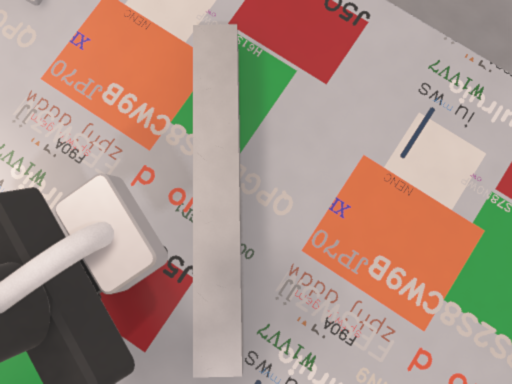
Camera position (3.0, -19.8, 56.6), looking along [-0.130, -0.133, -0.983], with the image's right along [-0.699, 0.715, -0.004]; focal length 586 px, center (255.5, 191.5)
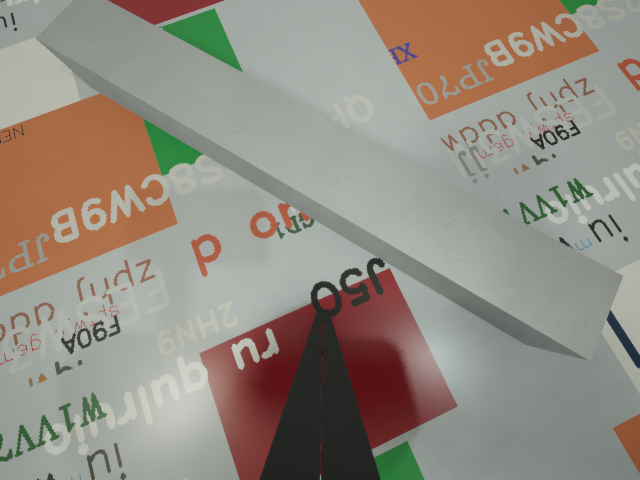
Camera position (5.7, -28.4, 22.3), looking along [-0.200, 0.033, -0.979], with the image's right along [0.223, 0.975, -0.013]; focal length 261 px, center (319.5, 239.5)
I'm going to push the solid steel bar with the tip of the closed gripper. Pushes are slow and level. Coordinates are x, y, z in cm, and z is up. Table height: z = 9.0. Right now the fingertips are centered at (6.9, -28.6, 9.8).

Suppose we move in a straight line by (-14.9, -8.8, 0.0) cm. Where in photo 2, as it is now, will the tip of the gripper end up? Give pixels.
(110, 87)

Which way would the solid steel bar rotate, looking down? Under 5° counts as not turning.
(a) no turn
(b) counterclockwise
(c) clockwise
a

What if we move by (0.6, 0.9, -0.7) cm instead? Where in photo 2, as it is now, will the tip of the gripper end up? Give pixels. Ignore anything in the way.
(343, 328)

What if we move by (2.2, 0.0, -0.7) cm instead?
(333, 365)
